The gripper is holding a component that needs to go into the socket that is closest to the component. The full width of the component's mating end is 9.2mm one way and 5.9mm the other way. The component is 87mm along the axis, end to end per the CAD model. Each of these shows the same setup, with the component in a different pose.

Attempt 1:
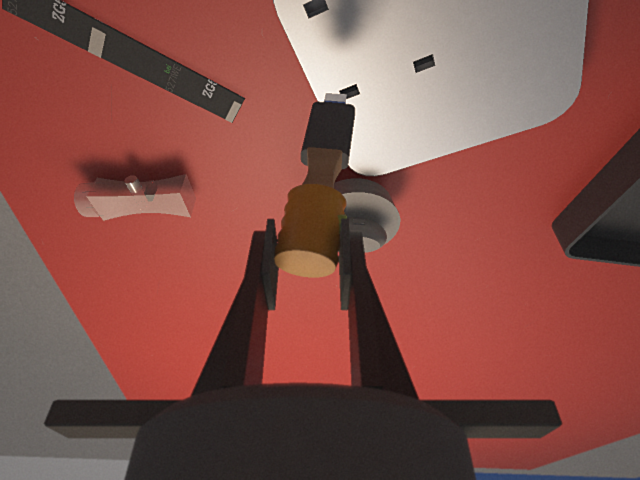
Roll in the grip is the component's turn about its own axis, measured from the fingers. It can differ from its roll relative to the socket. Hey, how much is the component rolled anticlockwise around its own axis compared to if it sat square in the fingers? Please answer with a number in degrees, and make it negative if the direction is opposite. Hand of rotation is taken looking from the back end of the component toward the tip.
0
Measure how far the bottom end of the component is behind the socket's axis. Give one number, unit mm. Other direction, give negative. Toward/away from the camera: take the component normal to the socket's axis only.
-9.6
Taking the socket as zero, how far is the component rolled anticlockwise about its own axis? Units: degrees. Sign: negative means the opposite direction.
-23
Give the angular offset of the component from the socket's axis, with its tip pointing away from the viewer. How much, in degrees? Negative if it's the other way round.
-4
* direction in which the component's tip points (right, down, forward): [0.14, -0.81, 0.57]
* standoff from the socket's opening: 21.3 mm

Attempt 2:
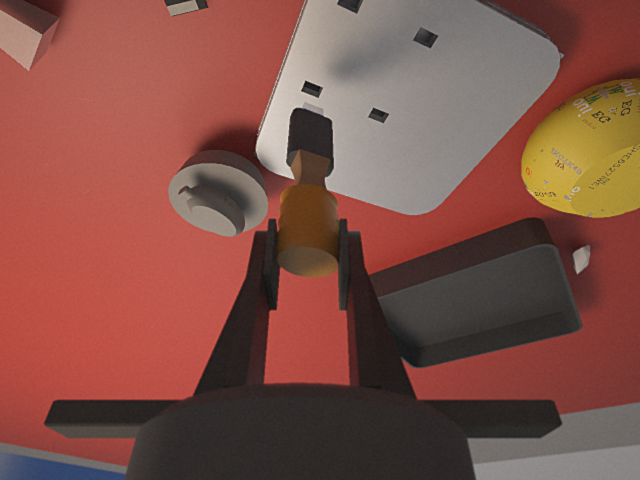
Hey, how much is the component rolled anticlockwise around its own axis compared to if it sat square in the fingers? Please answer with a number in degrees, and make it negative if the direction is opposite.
-23
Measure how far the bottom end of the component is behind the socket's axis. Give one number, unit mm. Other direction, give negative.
0.0
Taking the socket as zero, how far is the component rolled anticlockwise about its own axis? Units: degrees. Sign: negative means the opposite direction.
0
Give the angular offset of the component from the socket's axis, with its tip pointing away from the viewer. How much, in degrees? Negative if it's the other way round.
0
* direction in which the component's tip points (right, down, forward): [0.00, -0.77, 0.64]
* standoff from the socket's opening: 18.4 mm

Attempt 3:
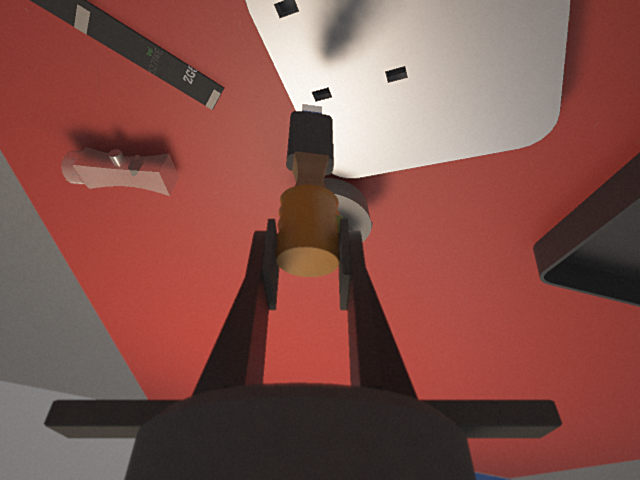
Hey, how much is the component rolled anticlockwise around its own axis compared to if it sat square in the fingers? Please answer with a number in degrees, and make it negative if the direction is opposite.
-9
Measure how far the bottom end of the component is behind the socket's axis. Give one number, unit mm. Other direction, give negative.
-3.4
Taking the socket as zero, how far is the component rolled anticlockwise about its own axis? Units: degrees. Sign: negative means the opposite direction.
-30
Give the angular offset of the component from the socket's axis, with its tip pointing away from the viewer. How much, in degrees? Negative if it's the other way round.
+4
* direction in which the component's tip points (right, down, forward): [0.00, -0.77, 0.64]
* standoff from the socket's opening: 19.0 mm

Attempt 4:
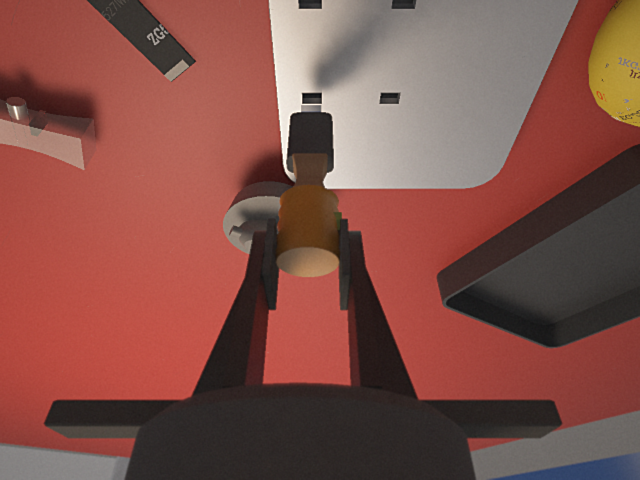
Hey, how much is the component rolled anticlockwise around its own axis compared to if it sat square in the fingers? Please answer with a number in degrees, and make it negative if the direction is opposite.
0
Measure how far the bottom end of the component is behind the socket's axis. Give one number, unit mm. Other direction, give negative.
0.0
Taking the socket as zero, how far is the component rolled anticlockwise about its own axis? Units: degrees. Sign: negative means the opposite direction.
0
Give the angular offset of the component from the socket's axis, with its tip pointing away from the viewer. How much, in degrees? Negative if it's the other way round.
0
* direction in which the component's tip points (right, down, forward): [0.00, -0.77, 0.64]
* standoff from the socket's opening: 10.2 mm

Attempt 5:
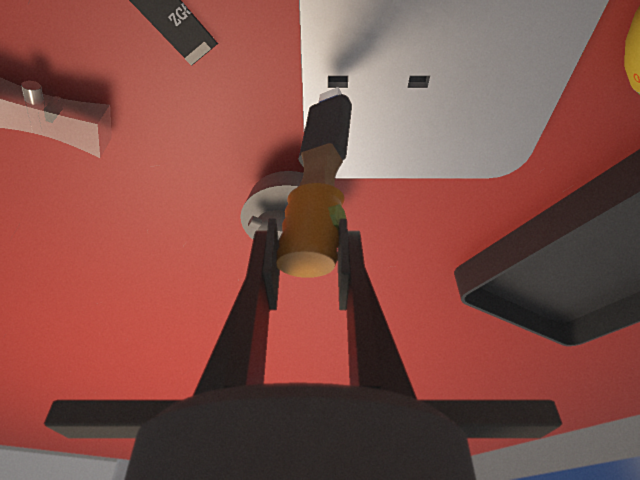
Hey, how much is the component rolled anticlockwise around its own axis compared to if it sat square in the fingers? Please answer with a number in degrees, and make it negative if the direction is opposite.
+28
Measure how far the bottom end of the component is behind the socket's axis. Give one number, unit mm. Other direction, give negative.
+0.2
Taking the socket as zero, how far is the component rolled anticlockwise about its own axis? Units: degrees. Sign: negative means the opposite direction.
+28
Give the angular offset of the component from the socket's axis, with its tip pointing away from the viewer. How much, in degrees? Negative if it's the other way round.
-6
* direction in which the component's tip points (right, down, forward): [0.12, -0.83, 0.55]
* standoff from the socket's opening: 11.3 mm

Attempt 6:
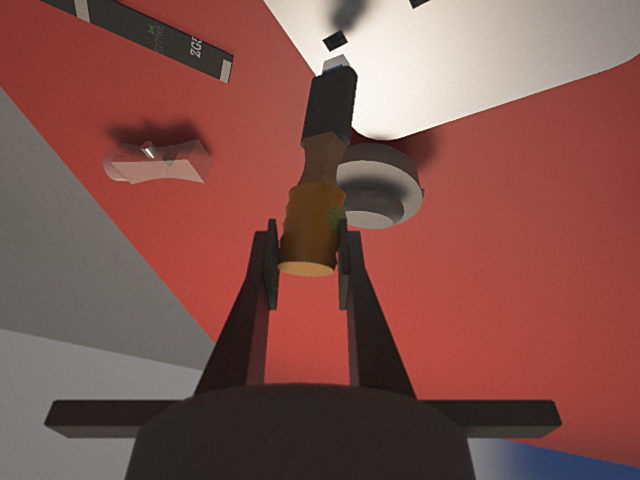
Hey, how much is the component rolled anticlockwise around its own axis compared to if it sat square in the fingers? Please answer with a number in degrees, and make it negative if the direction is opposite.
+33
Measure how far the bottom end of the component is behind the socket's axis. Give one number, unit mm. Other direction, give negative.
+1.7
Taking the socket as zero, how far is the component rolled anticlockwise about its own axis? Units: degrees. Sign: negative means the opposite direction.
-4
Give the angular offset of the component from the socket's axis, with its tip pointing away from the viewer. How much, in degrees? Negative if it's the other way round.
-10
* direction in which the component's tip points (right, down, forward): [0.14, -0.93, 0.34]
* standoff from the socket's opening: 9.8 mm

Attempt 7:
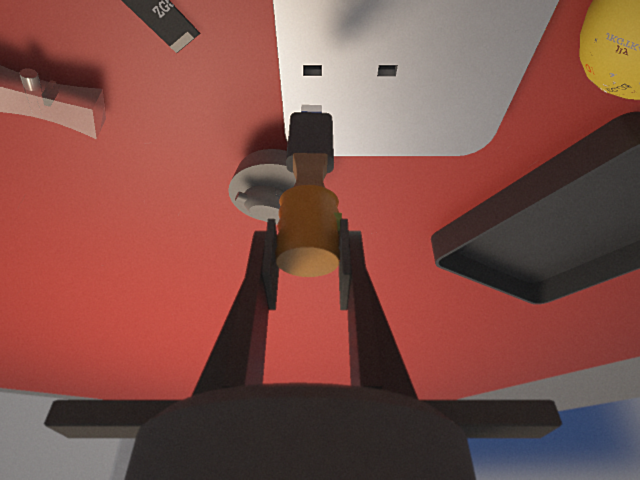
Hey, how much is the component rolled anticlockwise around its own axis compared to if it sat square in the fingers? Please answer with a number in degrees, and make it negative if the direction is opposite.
-2
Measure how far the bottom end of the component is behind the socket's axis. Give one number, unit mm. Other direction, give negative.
+1.5
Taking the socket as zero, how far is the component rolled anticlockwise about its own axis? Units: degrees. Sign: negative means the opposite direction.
-2
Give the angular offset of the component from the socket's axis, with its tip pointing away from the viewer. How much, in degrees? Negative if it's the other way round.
+6
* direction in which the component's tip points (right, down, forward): [0.00, -0.77, 0.64]
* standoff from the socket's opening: 28.3 mm

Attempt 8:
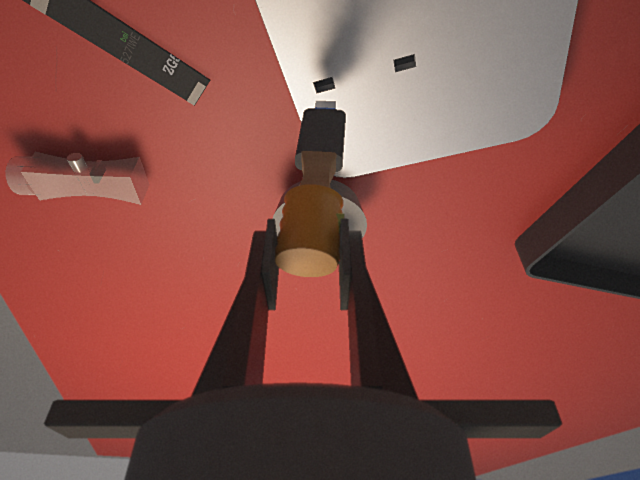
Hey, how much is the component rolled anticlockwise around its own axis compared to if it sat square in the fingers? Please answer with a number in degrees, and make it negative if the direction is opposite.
0
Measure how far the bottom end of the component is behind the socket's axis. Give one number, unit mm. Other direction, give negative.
+4.2
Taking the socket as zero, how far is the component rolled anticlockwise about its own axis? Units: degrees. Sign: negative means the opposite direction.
-16
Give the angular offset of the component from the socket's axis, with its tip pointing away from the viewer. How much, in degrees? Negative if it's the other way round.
-2
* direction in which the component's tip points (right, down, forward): [0.08, -0.78, 0.62]
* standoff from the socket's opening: 10.7 mm
